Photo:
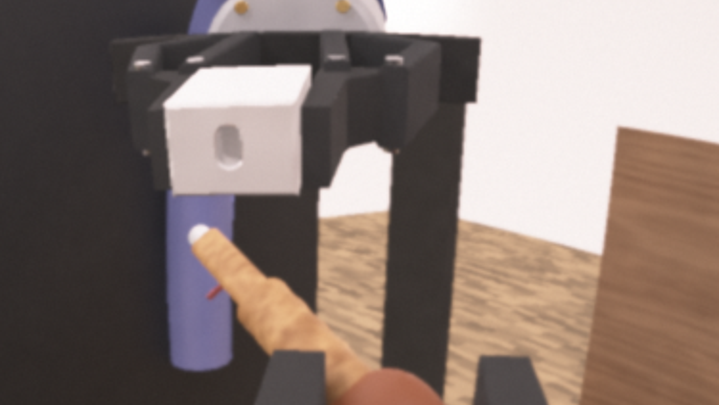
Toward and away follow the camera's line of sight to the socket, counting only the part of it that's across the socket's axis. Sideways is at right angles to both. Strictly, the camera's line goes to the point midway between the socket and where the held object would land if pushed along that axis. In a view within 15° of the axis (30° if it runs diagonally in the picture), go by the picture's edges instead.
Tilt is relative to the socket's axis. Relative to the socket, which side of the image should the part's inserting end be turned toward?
Right
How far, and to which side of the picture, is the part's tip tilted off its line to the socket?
29° to the left
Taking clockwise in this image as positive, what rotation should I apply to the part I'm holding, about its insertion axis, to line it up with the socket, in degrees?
+30°
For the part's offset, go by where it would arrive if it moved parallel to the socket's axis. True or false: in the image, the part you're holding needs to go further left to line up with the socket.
True
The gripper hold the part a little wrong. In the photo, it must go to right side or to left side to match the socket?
Left side
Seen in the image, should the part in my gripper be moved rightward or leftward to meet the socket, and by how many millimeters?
Leftward, 4.6 mm
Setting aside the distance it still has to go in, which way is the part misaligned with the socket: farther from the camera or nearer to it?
Farther
